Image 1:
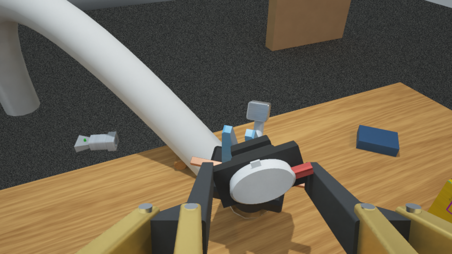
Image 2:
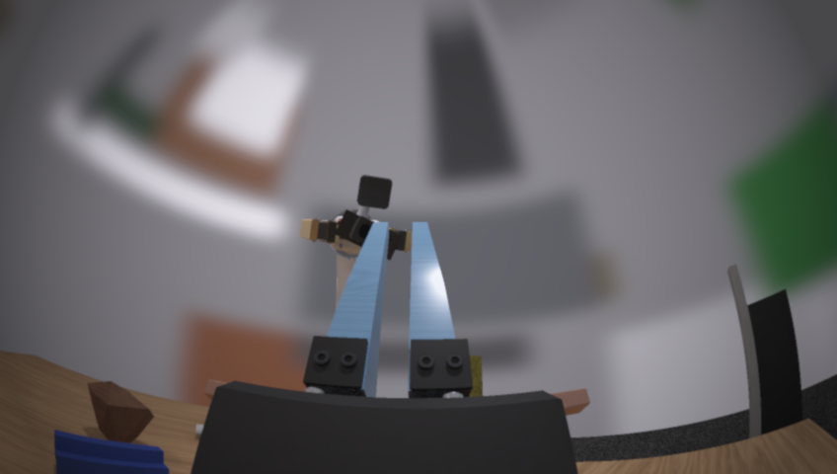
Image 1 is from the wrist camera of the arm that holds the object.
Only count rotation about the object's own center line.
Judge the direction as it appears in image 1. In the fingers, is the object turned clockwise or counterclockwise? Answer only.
Counterclockwise
